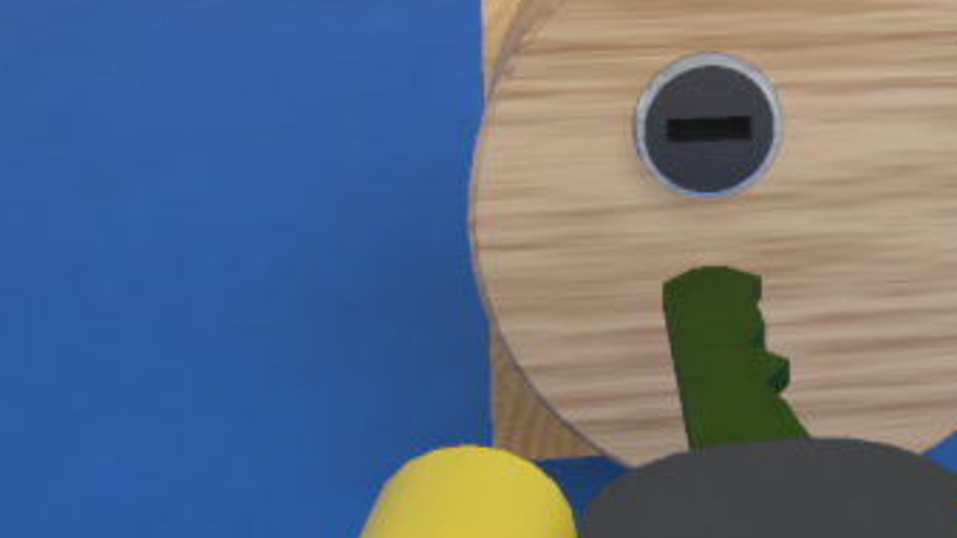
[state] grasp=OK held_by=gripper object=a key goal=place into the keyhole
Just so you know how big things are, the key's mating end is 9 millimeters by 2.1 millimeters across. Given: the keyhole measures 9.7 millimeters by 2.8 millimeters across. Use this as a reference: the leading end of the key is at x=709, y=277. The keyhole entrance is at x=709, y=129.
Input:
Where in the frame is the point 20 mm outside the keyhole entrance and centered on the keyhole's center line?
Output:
x=726, y=188
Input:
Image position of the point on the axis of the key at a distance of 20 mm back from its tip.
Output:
x=737, y=379
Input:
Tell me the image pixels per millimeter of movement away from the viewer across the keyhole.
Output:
8.5
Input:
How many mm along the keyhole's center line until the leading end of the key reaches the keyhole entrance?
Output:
36 mm
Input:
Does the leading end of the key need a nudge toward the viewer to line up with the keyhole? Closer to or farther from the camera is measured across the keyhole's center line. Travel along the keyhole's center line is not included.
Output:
Yes
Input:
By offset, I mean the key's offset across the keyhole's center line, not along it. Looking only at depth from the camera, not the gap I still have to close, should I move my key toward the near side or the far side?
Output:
Toward the near side.
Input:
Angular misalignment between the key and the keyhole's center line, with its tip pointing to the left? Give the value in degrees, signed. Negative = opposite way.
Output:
1
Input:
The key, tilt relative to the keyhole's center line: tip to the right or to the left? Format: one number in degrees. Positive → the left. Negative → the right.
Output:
1
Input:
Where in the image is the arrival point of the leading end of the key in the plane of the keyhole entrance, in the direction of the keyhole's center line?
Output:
x=682, y=152
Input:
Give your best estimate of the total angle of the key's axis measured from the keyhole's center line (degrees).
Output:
1
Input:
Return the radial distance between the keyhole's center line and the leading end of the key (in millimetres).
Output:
4
